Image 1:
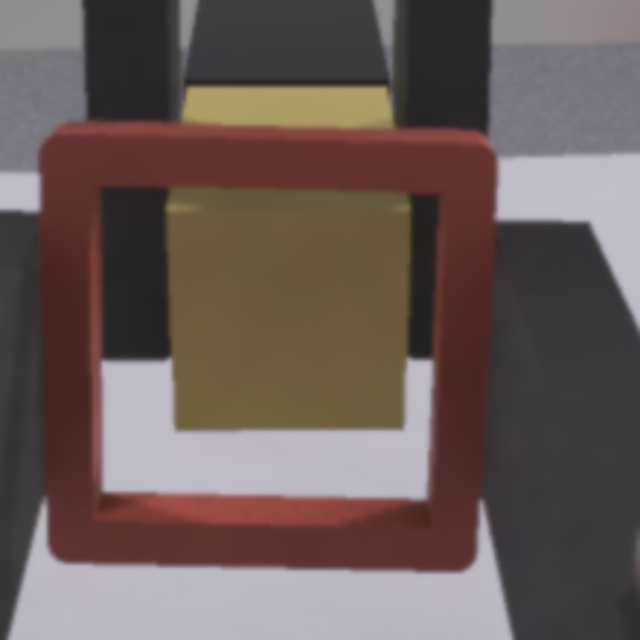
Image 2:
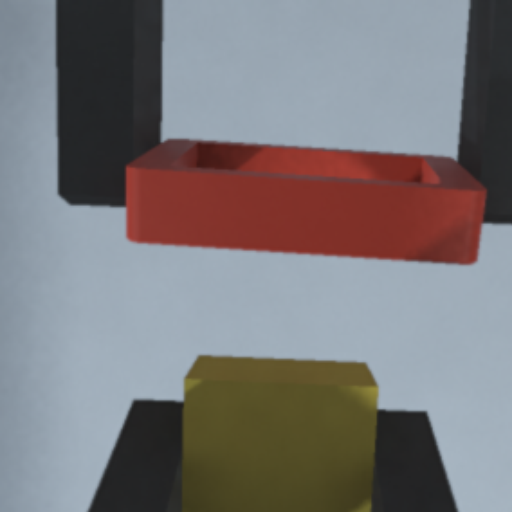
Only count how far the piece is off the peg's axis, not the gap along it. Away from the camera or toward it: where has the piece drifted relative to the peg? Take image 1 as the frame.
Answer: Toward it

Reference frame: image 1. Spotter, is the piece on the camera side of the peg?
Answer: Yes

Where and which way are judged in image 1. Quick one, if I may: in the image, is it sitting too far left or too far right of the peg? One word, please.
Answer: left

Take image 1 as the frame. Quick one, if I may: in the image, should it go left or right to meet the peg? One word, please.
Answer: right

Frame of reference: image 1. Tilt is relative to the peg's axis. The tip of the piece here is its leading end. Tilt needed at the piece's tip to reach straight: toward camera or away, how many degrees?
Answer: Toward, 8°

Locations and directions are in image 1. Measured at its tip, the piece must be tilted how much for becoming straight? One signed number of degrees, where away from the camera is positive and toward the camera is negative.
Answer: -8°
